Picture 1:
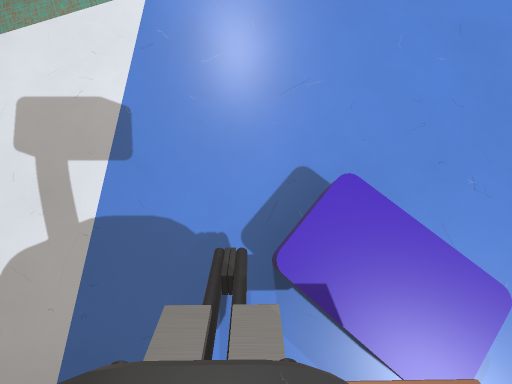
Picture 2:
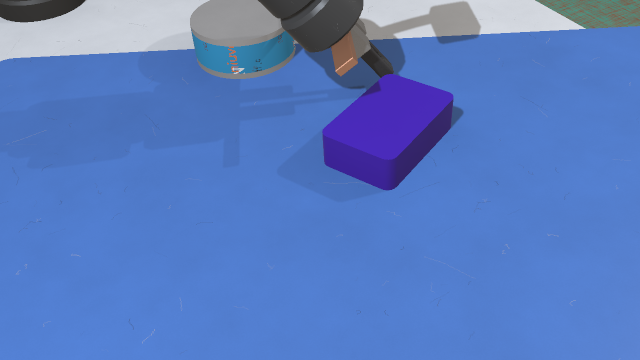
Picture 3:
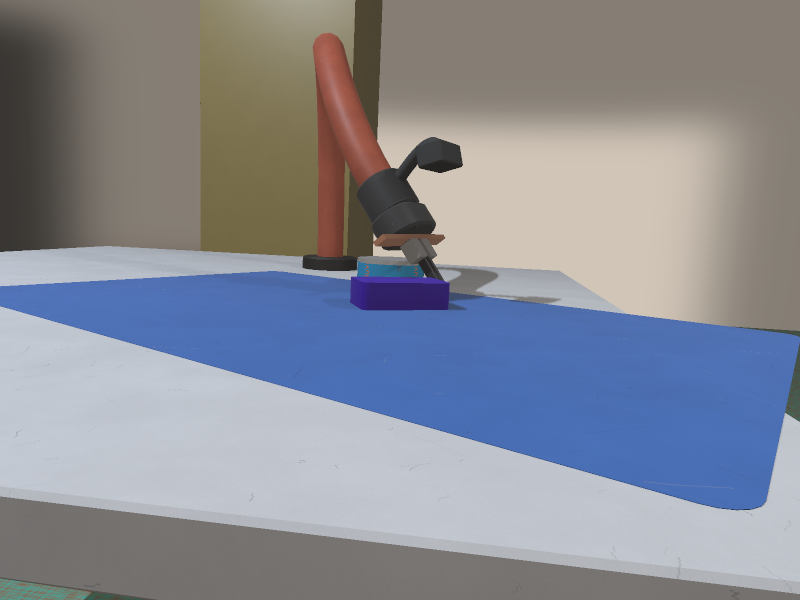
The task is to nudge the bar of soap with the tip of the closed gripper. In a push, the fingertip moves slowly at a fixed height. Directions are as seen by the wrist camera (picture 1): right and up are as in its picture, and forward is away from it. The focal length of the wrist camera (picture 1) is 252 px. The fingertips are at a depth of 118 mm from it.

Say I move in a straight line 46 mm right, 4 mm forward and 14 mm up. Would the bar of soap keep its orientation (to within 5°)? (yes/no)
no

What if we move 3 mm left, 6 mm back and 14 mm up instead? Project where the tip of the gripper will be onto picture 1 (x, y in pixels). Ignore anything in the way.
(222, 229)

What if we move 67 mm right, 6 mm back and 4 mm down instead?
(380, 268)
